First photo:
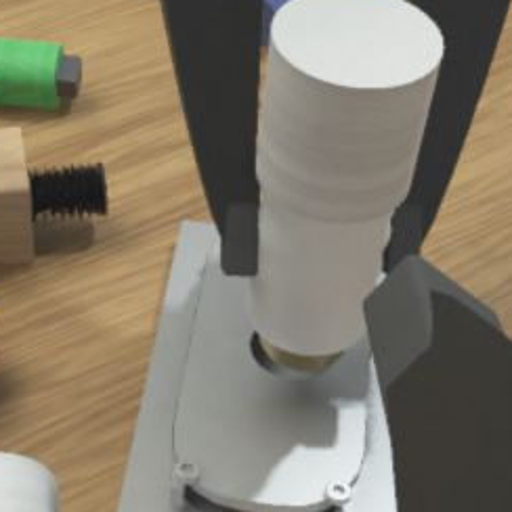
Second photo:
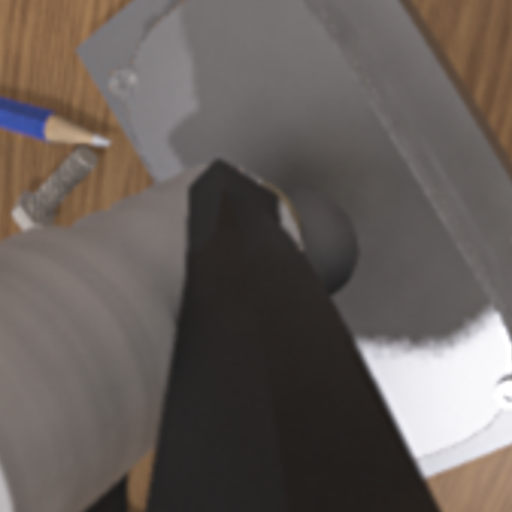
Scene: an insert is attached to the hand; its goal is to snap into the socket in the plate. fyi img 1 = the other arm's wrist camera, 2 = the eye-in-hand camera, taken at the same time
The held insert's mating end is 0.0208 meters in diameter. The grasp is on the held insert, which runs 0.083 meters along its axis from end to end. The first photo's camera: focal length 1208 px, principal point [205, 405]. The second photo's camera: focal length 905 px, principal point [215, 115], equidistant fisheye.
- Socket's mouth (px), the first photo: [293, 347]
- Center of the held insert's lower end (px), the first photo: [302, 339]
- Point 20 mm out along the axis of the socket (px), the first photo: [302, 289]
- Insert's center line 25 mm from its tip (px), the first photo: [316, 263]
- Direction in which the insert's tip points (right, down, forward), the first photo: [-0.06, 0.63, 0.77]
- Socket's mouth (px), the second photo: [302, 244]
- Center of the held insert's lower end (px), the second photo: [248, 232]
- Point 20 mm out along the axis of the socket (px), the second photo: [256, 283]
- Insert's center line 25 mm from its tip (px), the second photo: [175, 280]
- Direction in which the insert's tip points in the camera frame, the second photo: [0.46, -0.17, 0.87]
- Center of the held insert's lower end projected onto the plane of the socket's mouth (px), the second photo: [273, 214]
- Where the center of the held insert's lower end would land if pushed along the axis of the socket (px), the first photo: [297, 369]
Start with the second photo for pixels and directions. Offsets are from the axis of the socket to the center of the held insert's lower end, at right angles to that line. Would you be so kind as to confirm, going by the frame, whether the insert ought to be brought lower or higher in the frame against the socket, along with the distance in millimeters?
Lower, 5 mm
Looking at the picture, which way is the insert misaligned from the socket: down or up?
Up
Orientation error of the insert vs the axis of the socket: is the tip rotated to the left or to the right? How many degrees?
0 degrees
